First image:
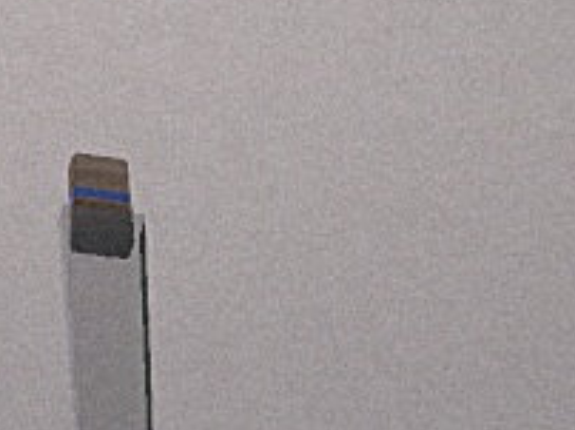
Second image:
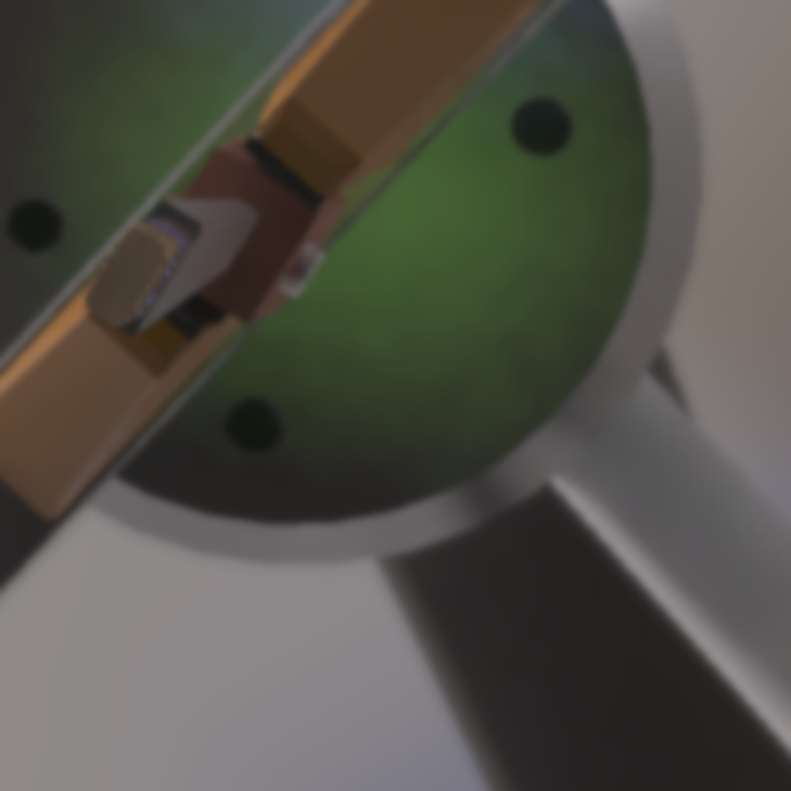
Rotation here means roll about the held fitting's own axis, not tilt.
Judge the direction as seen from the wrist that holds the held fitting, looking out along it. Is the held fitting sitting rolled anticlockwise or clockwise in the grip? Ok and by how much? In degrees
Clockwise, 10°
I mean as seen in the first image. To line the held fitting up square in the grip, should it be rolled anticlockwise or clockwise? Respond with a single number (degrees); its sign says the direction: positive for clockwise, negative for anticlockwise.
-10
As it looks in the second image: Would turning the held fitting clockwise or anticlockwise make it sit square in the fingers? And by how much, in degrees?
Clockwise, 10°
